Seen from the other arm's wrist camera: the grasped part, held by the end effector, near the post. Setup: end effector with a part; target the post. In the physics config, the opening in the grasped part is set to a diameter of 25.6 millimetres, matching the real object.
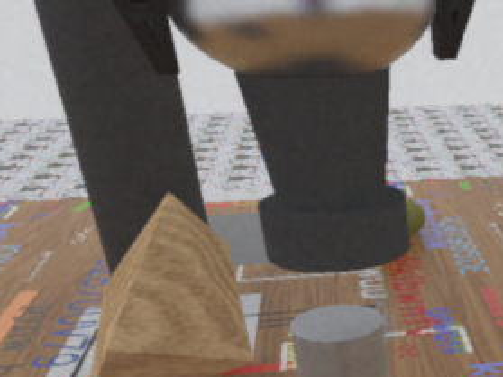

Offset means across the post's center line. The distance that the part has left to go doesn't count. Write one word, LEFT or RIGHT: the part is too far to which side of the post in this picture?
RIGHT
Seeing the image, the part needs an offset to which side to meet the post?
The left
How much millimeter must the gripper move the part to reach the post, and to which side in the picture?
3.1 mm to the left
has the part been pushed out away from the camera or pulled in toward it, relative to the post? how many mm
pulled in toward the camera, 3.8 mm
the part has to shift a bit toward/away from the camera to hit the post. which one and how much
away, 3.8 mm
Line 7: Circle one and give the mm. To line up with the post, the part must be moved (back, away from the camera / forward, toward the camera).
Back, away from the camera, 3.8 mm
